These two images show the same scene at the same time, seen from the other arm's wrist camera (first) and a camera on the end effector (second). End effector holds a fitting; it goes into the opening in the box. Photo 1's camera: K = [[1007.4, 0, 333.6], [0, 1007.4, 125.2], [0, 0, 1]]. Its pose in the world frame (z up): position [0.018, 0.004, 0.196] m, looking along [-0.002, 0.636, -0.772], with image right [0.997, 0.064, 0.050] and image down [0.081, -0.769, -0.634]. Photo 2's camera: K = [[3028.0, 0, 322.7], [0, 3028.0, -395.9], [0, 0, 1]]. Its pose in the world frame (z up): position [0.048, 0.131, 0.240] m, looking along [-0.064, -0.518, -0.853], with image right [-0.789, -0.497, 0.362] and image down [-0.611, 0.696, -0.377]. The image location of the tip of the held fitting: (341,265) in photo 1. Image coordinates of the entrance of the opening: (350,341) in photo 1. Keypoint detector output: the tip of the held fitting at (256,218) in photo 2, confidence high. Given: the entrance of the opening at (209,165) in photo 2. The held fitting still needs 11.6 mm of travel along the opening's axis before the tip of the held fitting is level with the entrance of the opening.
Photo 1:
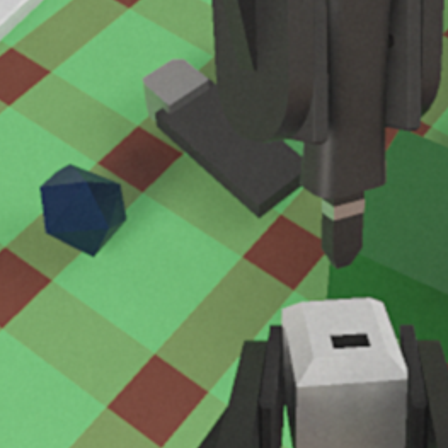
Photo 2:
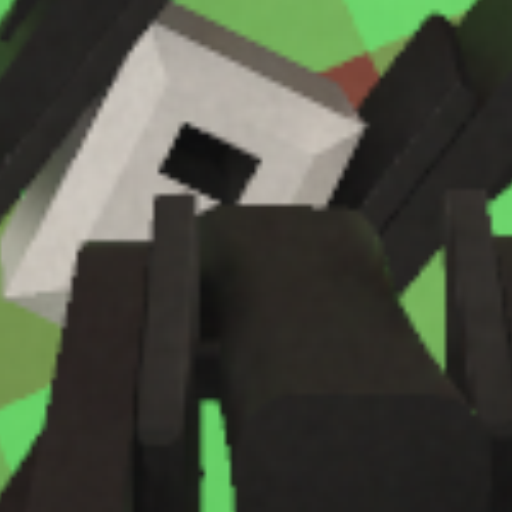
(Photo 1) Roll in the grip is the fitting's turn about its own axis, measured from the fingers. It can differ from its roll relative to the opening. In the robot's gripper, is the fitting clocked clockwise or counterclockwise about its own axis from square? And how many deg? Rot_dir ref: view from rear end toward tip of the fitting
4° clockwise
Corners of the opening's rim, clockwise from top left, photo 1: (329,335), (367,332), (371,346), (333,349)
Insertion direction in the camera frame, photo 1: [-0.02, 0.93, 0.37]
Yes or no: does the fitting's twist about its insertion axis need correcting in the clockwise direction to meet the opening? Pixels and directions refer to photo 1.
Yes
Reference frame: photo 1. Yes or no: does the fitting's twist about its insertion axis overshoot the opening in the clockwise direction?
No
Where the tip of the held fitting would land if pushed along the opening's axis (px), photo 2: (237,170)
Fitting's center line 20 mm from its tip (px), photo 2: (297,319)
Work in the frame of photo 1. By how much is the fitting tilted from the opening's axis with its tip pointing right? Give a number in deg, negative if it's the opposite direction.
0
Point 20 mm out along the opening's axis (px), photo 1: (354,203)
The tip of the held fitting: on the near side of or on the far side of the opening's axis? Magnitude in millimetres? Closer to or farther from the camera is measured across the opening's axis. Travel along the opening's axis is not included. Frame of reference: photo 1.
0.7 mm to the near side
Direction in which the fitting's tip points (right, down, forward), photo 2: [-0.12, -0.04, 0.99]
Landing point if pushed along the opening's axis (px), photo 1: (339,343)
